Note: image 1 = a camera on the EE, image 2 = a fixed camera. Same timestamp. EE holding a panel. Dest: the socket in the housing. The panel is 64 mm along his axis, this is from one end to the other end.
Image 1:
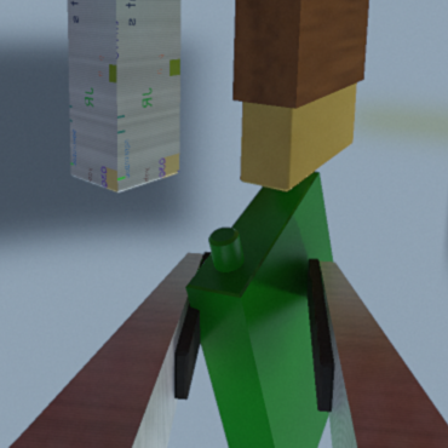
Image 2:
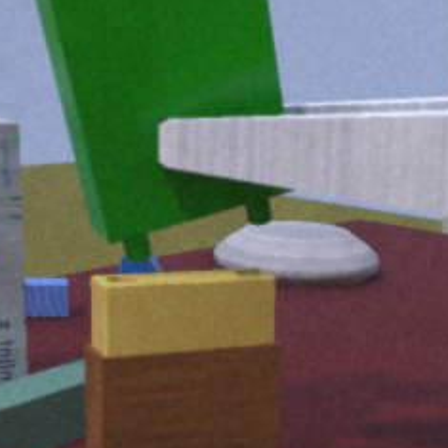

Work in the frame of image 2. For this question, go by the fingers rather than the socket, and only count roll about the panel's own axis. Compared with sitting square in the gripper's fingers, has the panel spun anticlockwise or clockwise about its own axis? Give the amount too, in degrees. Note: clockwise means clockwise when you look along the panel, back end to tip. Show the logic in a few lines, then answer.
Across its tip, its midline runs from [127, 261] to [271, 218]
Square in the fingers, that would run from [123, 250] to [279, 227]
So it's rolled about 22° anticlockwise
=> 22° anticlockwise
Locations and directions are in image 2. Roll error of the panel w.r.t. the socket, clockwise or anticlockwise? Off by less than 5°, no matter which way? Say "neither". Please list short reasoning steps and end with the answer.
Across its tip, its midline runs from [127, 261] to [271, 218]
Matched to the socket, that would run from [128, 261] to [271, 218]
So it's rolled about 1° clockwise
=> neither
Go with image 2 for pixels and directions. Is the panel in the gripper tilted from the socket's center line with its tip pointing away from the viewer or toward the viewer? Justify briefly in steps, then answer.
If it were straight, the panel would be seen about 80° from end-on
It's seen about 69° from end-on
Its back end leans 80 - 69 = 11° toward the viewer, so its tip points away from the viewer
=> Away
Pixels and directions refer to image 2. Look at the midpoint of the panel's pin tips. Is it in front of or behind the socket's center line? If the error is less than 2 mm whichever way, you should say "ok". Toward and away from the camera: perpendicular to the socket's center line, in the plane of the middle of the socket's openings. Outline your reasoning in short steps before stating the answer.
Image 2: tip at [201, 239], socket at [186, 276]
Image 1: tip at [255, 192], socket at [303, 160]
Let g be the gap along the axis, d the offset away from image 2's camera, and s the offset to the right in image 2
s ≈ 3.1 mm
In image 2 it looks 7.9 mm out along the axis: 0.98 g + 0.21 d = 7.9
In image 1 it looks -9.2 mm across the axis (right is positive): -1.0 d + 0.03 s = -9.2
Solving: g = 6.1 mm, d = 9.3 mm
=> Behind
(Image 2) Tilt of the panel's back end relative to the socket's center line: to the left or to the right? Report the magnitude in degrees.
11° left
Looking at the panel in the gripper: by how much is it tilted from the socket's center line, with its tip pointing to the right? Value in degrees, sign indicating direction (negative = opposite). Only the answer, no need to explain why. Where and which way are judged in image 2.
+11
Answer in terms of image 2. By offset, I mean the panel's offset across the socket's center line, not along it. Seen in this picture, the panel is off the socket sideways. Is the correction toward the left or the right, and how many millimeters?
Toward the left, 3.1 mm
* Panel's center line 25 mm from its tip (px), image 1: [275, 293]
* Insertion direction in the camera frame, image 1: [0.03, -0.99, -0.17]
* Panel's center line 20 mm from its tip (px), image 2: [183, 148]
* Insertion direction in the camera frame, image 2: [-0.07, 0.94, 0.32]
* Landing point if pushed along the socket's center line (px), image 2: [201, 267]
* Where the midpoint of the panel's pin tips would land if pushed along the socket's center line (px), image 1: [256, 162]
